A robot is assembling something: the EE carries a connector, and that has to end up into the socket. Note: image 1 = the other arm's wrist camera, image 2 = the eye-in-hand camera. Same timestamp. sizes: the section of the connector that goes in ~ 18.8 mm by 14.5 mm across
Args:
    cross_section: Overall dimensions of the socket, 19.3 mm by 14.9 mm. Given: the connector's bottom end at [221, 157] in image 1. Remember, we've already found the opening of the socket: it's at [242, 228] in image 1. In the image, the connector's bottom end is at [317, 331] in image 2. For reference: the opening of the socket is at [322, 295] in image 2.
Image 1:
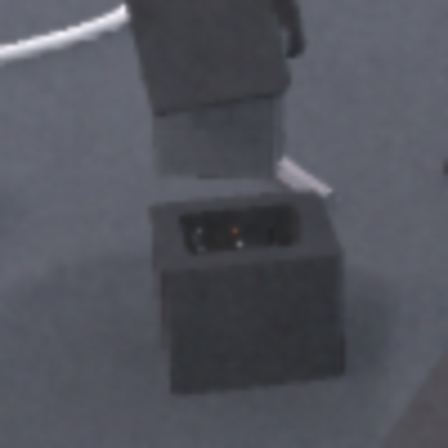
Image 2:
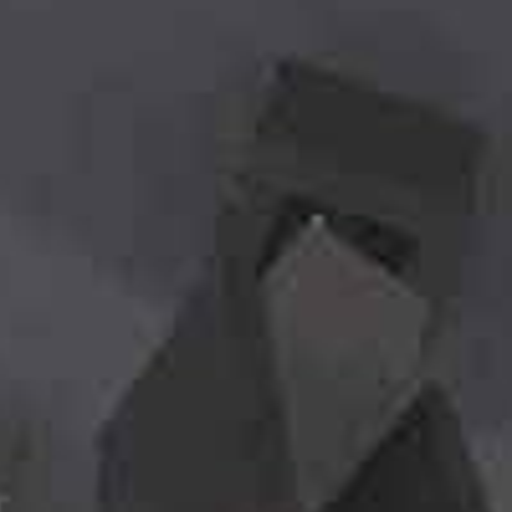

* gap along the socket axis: 12.8 mm
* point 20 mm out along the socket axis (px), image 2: [303, 393]
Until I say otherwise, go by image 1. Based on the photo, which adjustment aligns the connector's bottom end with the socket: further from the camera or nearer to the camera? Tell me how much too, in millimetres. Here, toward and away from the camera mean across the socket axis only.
further, 0.6 mm
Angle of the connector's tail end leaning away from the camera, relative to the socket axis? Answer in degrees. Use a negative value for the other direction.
-3.6
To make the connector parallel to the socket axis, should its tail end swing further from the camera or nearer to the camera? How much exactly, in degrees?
further, 3.6°
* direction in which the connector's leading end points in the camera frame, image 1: [0.00, 0.82, 0.57]
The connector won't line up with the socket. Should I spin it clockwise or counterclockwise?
Spin it 15.0° counterclockwise.
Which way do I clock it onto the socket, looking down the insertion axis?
Counterclockwise
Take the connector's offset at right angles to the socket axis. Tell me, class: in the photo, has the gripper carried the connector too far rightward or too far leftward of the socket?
It has carried it too far leftward.
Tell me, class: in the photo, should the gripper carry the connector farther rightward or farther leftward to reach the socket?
It should carry it farther rightward.
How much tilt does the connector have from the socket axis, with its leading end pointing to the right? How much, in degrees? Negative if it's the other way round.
-0.4
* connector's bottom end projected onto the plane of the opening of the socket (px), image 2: [328, 272]
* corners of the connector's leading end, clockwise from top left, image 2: [309, 216], [436, 304], [323, 440], [201, 357]
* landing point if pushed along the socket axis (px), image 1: [226, 230]
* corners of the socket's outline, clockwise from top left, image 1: [178, 213], [294, 202], [309, 243], [187, 255]
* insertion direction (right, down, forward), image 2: [0.21, -0.43, 0.88]
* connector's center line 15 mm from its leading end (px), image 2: [291, 406]
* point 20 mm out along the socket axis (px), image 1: [236, 111]
